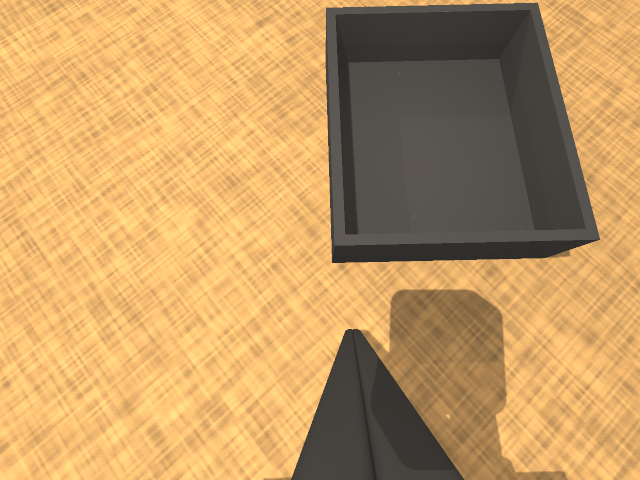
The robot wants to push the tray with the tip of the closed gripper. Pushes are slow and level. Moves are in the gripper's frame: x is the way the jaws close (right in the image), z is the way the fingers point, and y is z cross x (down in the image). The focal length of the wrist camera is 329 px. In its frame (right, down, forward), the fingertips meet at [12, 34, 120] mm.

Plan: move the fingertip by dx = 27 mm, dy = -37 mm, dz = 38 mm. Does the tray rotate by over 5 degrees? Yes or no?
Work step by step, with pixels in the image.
The push goes from [352, 332] to [411, 196].
In the image, it goes mostly up.
The center of mass is at [431, 138]. Projected to the push's height, it's at [437, 129].
The push's line passes through the center of mass.
Pushing up, through the center of mass, slides it with almost no turn.
Answer: No

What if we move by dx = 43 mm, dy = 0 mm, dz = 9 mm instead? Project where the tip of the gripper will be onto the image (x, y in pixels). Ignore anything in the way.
[461, 311]
